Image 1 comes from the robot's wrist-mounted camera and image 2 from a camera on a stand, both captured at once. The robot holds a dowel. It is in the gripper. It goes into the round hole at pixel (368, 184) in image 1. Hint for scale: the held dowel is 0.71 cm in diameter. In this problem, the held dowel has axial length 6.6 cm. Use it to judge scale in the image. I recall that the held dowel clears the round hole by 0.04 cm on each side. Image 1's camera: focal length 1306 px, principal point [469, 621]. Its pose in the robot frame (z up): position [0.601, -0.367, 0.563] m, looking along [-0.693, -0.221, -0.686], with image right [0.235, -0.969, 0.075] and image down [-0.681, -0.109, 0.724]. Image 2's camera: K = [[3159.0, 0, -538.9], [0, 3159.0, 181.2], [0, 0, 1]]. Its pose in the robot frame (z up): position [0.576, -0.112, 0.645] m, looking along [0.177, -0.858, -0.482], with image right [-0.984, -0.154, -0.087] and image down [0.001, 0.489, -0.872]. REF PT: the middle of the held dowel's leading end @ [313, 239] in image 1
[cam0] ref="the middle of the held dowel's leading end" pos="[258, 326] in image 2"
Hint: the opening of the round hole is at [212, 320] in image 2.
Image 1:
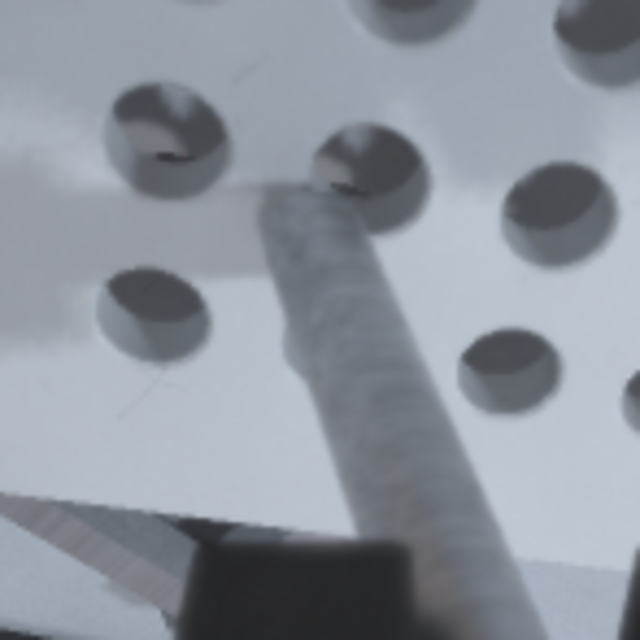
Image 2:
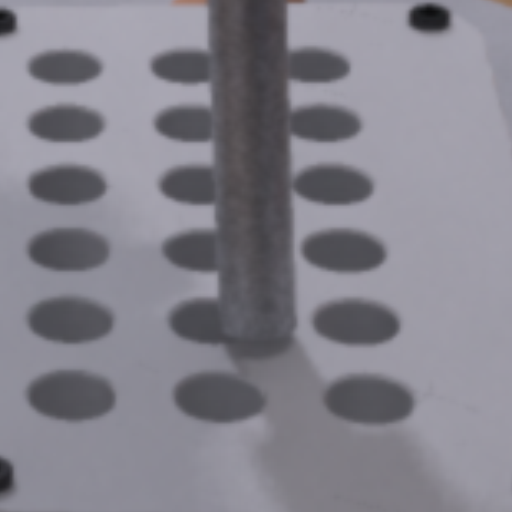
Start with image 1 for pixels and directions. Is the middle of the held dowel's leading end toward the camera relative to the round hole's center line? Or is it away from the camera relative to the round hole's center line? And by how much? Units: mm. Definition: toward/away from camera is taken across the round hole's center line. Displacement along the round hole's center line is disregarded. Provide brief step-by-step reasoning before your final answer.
Image 1: tip at [313, 239], round hole at [368, 184]
Image 2: tip at [258, 326], round hole at [212, 320]
Let g be the gap along the axis, d the offset away from image 1's camera, and s the offset to the right in image 1
s ≈ -3.7 mm
In image 1 it looks 3.5 mm out along the axis: 0.47 g + 0.88 d + 0.04 s = 3.5
In image 2 it looks -0.4 mm out along the axis: 0.85 g + 0.13 d + 0.51 s = -0.4
Solving: g = 1.2 mm, d = 3.5 mm
=> away, 3.5 mm
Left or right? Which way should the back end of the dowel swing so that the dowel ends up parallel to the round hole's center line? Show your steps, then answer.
Tip at [313, 239]
30 mm back along its center line: [424, 523]
If it were straight, that would be at [310, 539]
The difference has a component of 114.6 px right
At about 19.11 px/mm, that's 114.6 / 19.11 = 6.0 mm
Its back end leans asin(6.0 / 30) = 12° that way, so its tip points left
=> left
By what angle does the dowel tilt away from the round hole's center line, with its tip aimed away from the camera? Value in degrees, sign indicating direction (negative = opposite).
1
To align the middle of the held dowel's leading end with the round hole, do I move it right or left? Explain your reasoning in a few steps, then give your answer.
Tip at [313, 239], round hole at [368, 184]
Gap along the axis ≈ 1.3 mm
Pushed straight in, it lands at [313, 229]
Its miss has a component of 54.7 px left
Scale that way ≈ 14.81 px/mm
Offset = 54.7 / 14.81 = 3.7 mm
=> right
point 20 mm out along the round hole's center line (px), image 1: [375, 359]
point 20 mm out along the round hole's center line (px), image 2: [218, 136]
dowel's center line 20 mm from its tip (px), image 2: [251, 124]
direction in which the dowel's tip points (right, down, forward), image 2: [0.11, 0.95, 0.30]
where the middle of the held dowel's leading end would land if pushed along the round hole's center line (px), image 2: [257, 337]
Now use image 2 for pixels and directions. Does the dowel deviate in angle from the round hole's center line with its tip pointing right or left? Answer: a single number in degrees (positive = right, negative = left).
4
